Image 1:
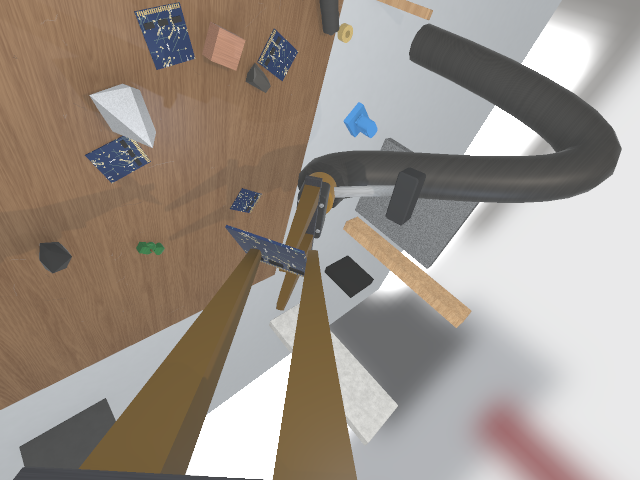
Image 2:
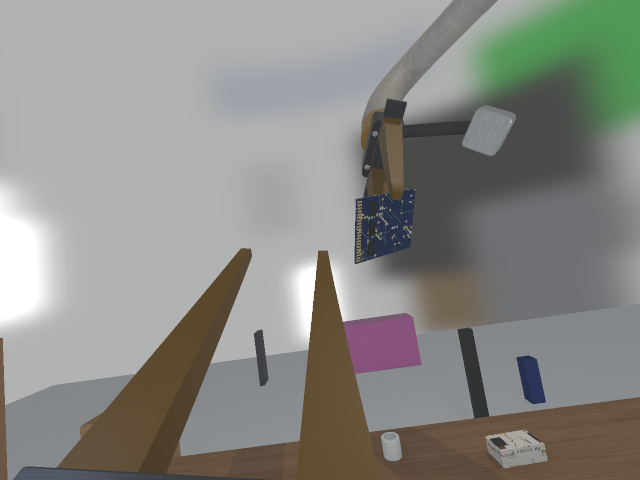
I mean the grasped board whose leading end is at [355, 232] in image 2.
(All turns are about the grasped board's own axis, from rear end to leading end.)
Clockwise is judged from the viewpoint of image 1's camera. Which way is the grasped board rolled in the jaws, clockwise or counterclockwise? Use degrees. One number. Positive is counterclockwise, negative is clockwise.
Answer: -18.2
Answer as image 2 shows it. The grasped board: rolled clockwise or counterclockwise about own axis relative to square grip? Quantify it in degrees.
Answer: Counterclockwise, 18.2°
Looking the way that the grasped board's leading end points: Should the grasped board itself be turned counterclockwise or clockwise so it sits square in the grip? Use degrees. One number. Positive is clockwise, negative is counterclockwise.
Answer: -18.2
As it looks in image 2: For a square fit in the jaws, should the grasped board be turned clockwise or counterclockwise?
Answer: Clockwise
